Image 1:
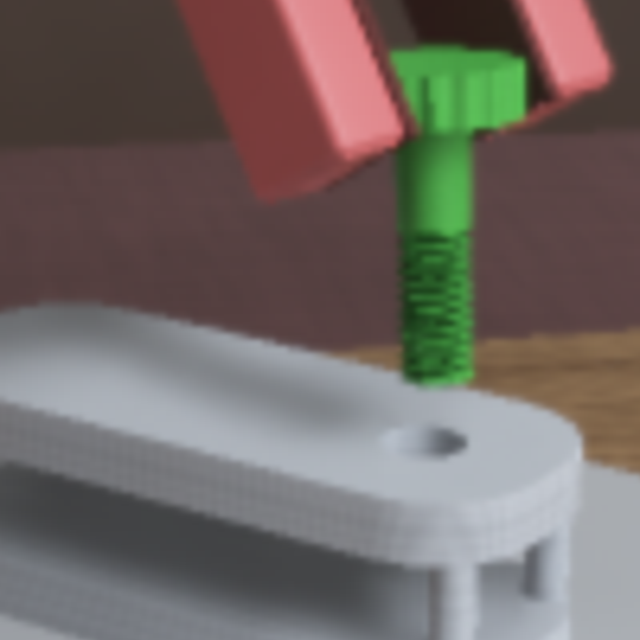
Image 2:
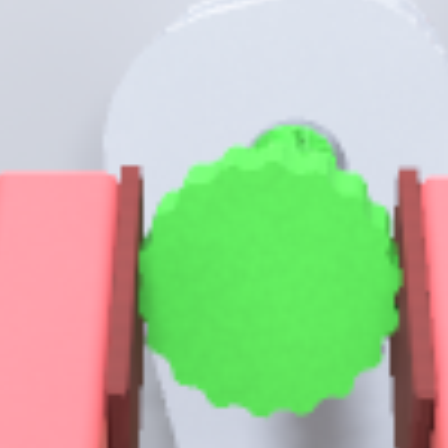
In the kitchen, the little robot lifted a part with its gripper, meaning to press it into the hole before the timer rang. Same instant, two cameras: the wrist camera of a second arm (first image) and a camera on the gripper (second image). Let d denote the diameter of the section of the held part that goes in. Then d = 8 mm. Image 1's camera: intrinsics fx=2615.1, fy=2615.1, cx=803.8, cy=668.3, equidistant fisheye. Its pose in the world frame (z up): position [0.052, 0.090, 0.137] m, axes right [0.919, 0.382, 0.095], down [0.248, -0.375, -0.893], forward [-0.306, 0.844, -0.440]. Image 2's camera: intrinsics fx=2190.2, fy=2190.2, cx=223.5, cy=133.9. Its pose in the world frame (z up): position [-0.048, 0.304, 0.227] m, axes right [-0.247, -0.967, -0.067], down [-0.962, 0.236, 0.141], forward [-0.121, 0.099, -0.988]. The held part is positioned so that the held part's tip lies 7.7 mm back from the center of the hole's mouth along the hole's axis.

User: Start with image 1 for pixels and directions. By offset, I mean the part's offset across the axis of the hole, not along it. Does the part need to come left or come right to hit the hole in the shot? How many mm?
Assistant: Left, 1.1 mm
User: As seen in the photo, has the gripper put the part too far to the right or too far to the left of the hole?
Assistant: It has put it too far to the right.
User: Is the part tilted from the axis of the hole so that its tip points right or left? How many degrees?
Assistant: 4° right
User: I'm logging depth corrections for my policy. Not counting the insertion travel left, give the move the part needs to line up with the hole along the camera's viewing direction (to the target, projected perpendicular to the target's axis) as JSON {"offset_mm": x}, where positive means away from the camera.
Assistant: {"offset_mm": 1.0}
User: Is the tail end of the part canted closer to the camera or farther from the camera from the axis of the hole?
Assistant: Farther
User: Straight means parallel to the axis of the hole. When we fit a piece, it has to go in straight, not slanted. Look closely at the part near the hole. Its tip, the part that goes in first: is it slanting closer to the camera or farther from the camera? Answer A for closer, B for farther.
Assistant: A
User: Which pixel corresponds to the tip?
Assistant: (436, 377)
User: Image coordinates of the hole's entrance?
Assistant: (423, 441)
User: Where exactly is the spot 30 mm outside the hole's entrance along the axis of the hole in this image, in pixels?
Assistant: (436, 172)
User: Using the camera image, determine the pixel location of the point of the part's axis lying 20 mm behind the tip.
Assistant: (432, 192)
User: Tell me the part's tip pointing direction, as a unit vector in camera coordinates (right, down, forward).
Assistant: [-0.02, 0.93, 0.37]
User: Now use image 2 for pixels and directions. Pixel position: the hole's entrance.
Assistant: (295, 170)
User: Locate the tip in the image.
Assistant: (291, 167)
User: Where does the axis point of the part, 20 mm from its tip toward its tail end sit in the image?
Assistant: (278, 235)
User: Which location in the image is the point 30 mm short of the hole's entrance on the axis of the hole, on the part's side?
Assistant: (281, 232)
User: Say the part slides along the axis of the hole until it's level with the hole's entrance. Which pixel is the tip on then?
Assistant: (294, 154)
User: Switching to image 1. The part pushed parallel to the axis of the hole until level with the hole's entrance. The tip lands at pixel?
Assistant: (433, 445)
